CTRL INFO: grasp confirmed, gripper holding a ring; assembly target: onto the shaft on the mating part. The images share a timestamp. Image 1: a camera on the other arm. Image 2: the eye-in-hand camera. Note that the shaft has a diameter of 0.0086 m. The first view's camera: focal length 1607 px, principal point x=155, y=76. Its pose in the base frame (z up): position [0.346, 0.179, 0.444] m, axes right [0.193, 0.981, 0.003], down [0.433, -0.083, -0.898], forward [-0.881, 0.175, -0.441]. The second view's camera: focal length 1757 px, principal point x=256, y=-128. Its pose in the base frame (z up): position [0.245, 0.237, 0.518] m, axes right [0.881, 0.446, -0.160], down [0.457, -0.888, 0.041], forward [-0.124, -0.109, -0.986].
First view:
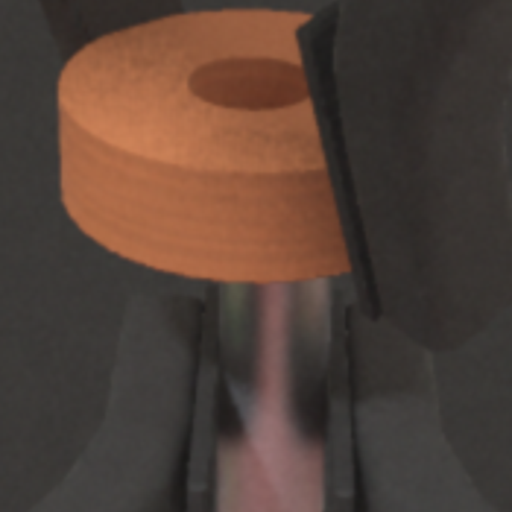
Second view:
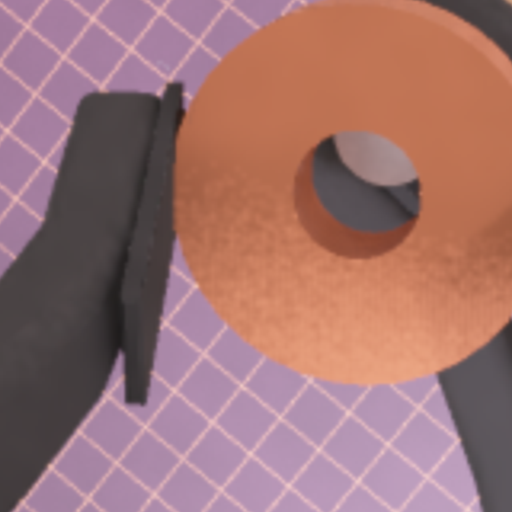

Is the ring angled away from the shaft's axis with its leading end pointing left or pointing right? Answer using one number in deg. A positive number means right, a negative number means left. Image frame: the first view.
0

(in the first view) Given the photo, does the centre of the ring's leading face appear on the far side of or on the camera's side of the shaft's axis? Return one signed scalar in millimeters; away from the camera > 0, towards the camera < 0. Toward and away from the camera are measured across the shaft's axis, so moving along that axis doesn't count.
-1

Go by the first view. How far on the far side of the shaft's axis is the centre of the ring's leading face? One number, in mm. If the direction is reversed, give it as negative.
-1

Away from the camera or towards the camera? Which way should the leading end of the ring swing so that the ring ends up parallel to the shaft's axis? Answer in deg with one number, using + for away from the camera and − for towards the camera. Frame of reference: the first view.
0

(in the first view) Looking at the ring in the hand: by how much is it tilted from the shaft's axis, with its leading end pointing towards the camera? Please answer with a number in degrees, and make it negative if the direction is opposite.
0

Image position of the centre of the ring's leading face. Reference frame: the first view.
x=249, y=186

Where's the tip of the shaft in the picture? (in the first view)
x=276, y=237

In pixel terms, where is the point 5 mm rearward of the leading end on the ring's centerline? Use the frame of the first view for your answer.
x=250, y=125

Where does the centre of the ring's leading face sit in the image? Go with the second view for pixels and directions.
x=371, y=172

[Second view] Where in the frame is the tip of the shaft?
x=387, y=131

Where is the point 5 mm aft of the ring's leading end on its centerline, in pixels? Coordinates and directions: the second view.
x=362, y=185

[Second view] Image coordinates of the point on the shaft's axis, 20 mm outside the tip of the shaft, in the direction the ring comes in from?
x=350, y=181

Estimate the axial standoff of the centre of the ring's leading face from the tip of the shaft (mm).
5 mm

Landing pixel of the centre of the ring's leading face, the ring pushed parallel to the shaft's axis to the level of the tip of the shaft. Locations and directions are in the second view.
x=379, y=160

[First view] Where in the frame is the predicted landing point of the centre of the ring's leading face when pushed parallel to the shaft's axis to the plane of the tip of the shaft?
x=248, y=244

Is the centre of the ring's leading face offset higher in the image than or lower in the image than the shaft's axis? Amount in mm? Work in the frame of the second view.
lower, 2 mm

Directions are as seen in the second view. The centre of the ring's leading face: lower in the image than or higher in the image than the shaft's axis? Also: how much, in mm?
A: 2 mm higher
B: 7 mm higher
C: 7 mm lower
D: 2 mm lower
D
